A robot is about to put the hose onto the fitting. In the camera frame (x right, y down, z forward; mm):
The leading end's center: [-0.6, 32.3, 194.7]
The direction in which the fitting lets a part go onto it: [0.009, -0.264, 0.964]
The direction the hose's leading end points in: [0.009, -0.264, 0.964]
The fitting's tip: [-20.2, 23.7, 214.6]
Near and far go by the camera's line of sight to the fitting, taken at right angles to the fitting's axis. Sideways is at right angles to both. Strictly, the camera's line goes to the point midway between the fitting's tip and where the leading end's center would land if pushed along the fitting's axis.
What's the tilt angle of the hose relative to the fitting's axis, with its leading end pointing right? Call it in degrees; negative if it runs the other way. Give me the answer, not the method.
0.0
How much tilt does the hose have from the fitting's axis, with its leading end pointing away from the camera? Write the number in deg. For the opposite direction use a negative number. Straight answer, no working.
0.0
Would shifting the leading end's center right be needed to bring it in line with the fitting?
no
